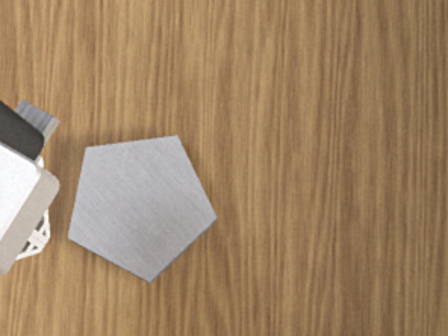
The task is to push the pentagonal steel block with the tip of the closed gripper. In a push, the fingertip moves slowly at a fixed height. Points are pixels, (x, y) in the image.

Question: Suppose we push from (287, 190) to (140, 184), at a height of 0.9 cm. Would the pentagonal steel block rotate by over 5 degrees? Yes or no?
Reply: Yes
